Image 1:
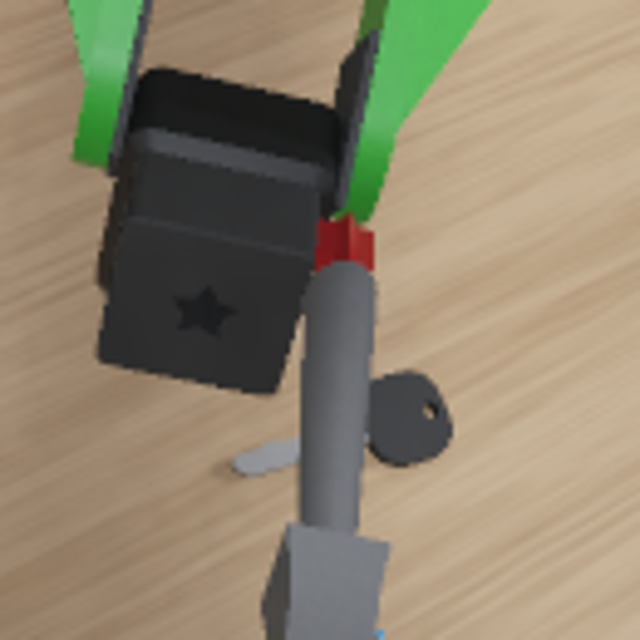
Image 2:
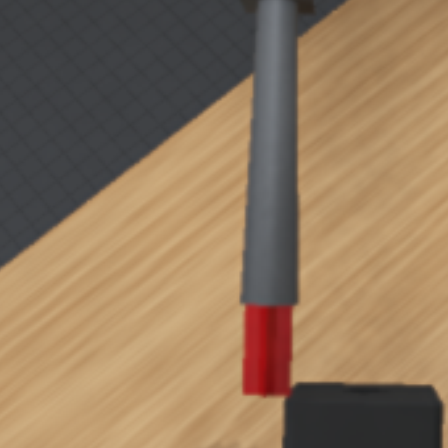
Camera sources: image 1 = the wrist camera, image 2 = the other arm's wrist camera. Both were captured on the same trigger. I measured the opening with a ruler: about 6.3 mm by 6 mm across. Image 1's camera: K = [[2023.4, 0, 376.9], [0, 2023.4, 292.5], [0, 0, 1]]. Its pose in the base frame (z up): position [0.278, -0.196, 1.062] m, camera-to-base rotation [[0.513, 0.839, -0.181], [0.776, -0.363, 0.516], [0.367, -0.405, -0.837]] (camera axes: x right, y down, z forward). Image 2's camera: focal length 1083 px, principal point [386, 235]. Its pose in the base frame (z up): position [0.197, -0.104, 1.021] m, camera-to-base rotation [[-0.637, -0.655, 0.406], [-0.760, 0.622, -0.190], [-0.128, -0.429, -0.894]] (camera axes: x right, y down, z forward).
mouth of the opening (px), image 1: [203, 312]
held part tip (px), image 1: [344, 232]
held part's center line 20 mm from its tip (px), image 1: [335, 382]
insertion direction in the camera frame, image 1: [0.02, -0.62, 0.78]
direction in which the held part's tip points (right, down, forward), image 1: [0.02, -0.62, 0.78]
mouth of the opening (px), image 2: [364, 390]
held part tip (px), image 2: [267, 394]
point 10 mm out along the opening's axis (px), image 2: [366, 304]
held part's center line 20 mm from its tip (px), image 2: [272, 203]
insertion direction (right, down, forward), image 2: [-0.02, 1.00, -0.03]
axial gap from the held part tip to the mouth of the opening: 0.8 mm
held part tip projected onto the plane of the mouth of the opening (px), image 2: [267, 402]
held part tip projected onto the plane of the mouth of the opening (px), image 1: [344, 227]

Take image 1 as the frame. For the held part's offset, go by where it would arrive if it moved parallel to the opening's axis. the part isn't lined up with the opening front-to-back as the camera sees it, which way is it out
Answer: forward, toward the camera

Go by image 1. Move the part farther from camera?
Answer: Yes
